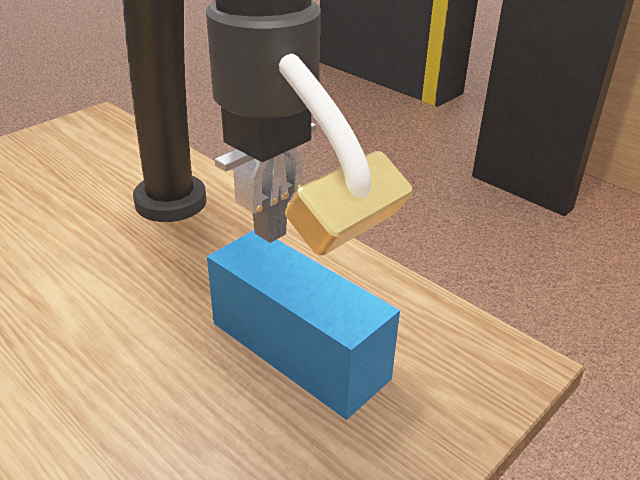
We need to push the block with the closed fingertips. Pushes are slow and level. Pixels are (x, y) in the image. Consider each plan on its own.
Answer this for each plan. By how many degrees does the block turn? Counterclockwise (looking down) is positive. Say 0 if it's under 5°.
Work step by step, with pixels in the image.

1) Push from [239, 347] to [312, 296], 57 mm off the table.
Center of mass: [298, 317]
The line of the push goes through the center of mass.
That leaves almost no lever to turn it.
Answer: 0

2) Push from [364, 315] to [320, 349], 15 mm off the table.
Center of mass: [298, 317]
Looking along the push, its line passes 24 mm left of the center of mass.
Pushing on the left turns it clockwise.
Answer: -28

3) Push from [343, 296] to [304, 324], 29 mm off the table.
Center of mass: [298, 317]
The line of the push goes through the center of mass.
That leaves almost no lever to turn it.
Answer: 0
